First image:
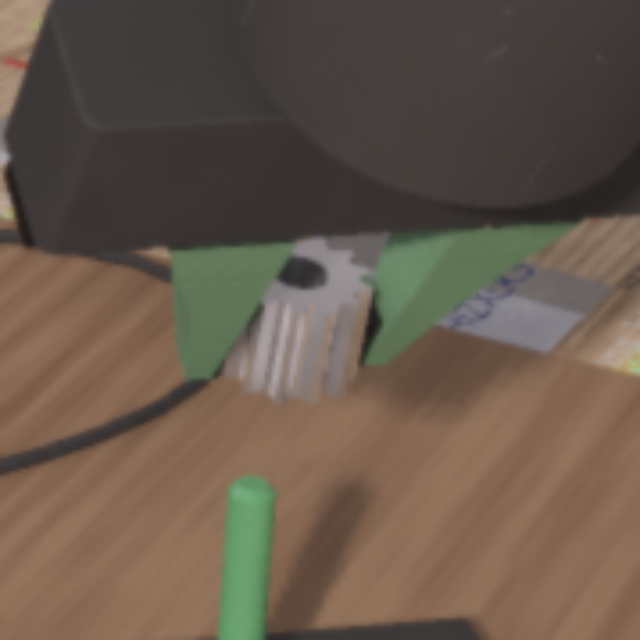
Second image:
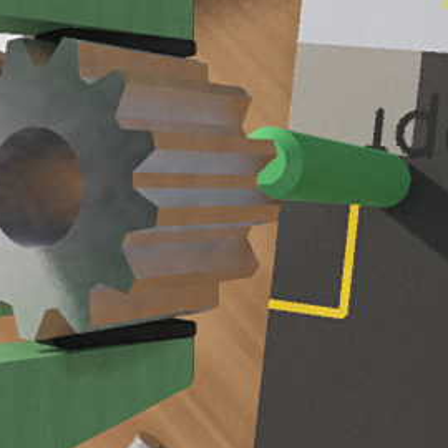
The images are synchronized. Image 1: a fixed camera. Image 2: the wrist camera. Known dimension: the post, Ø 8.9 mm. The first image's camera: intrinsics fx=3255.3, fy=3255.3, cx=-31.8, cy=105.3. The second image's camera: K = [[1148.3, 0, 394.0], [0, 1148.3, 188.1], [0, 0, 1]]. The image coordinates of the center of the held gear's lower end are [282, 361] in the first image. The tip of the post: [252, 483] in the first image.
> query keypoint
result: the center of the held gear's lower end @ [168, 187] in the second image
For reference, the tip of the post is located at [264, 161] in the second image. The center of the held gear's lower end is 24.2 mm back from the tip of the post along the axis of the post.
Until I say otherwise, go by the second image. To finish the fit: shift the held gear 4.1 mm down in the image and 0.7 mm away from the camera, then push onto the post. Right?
No. That move goes the wrong way. Tilt the held gear's back end 3° up in the image and 8° towards the camera, pivoting on its leading end. Move the held gear 4.1 mm up in the image and 0.7 mm away from the camera. Then slide it straight on.
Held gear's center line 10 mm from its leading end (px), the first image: [291, 315]
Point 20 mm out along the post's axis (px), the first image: [260, 385]
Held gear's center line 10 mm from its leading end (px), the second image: [104, 187]
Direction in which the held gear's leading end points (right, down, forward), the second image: [0.43, 0.00, 0.90]
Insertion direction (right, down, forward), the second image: [0.30, 0.04, 0.95]
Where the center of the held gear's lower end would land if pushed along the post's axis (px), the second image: [265, 195]
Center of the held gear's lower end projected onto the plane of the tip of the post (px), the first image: [273, 479]
